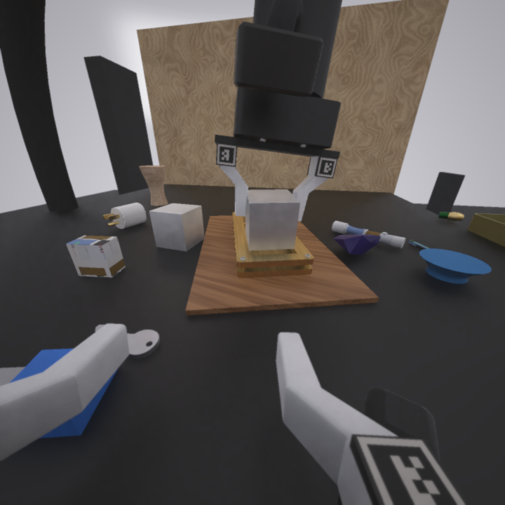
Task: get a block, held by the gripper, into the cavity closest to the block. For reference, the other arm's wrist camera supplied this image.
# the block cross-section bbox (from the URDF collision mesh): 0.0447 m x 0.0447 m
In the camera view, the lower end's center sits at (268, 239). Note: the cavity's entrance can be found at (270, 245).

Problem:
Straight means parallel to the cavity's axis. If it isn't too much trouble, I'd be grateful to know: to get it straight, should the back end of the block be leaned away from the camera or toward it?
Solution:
Away

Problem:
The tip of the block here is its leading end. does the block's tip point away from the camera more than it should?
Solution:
yes

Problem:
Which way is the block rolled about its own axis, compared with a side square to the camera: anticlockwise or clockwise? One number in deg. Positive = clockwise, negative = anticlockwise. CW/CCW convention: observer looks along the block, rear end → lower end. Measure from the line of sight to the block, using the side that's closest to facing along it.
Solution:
-11.2

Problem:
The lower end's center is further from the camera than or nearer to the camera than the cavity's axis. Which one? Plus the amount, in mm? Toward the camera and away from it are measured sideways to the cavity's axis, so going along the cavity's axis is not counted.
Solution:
Unclear from this view: somewhere between 1.0 mm nearer and 11.0 mm further. I'd look again from closer, or from another side.

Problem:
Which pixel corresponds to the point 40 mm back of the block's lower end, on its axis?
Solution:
(270, 202)

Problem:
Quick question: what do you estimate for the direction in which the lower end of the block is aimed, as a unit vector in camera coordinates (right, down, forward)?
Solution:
[-0.01, 0.86, 0.50]

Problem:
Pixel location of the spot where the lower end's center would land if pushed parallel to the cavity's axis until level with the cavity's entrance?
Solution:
(267, 244)
